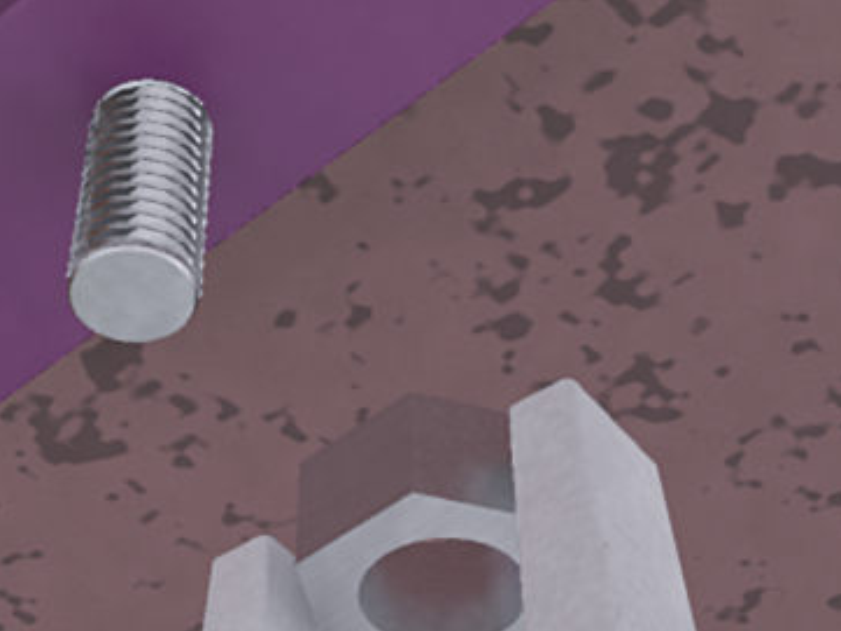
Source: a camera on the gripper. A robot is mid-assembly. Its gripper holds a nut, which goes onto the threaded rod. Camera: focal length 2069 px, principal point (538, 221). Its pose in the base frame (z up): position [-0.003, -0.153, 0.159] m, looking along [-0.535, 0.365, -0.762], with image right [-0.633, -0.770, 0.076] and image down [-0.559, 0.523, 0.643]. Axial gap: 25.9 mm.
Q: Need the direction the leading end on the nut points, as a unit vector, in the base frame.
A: [-0.01, -0.02, -1.00]
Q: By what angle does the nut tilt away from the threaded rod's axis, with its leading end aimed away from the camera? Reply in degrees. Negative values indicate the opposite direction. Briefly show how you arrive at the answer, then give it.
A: Leading end at (440, 489)
10 mm back along its center line: (444, 614)
If it were straight, that would be at (447, 613)
The difference has a component of 0.5 px away from the camera
At about 10.9 px/mm, that's 0.5 / 10.9 = 0.0 mm
Its rear end leans asin(0.0 / 10) = 0° that way
Answer: 0
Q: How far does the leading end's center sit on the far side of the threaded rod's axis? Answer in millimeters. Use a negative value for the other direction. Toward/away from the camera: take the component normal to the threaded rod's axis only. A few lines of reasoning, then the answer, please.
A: Leading end at (440, 489), threaded rod at (132, 297)
Gap along the axis ≈ 25.9 mm
Pushed straight on, it lands at (426, 225)
Its miss has a component of 80.0 px toward the camera
Scale that way ≈ 10.27 px/mm
Offset = 80.0 / 10.27 = 7.8 mm
Answer: -7.8
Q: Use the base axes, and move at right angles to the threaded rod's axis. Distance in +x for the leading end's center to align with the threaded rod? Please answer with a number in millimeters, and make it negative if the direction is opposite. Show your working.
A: Move right ≈ -21.2 mm, along [-0.71, -0.70, 0.00]
Move away from the camera ≈ 7.8 mm, along [-0.70, 0.71, 0.00]
x: -21.2 × -0.71 + 7.8 × -0.7 = 9.6 mm
Answer: 9.6
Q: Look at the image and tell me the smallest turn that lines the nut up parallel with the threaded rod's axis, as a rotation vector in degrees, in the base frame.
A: [1, -1, 0]
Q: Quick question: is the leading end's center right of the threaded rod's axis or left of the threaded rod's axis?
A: right
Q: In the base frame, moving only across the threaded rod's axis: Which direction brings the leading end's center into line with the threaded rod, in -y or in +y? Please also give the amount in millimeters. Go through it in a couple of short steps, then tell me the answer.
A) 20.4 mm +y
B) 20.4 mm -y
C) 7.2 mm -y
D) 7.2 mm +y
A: Move right ≈ -21.2 mm, along [-0.71, -0.70, 0.00]
Move away from the camera ≈ 7.8 mm, along [-0.70, 0.71, 0.00]
y: -21.2 × -0.7 + 7.8 × 0.71 = 20.4 mm
Answer: A
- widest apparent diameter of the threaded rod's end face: 132 px
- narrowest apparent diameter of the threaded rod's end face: 95 px
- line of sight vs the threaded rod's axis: 42°
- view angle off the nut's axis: 48°
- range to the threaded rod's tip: 15.6 cm
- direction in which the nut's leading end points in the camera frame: [-0.06, -0.65, 0.76]
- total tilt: 1°
